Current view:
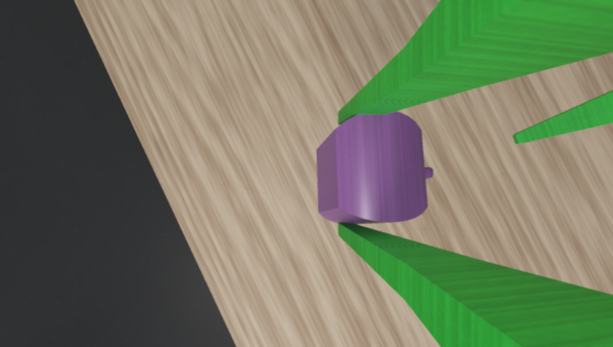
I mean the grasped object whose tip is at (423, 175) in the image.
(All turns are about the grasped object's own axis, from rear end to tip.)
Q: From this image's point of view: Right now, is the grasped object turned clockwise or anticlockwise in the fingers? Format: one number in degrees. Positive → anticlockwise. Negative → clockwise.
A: 9
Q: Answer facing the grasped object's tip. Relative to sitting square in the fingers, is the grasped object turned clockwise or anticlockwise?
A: clockwise
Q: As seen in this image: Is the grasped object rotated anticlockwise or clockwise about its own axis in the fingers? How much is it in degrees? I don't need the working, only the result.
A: anticlockwise, 9°
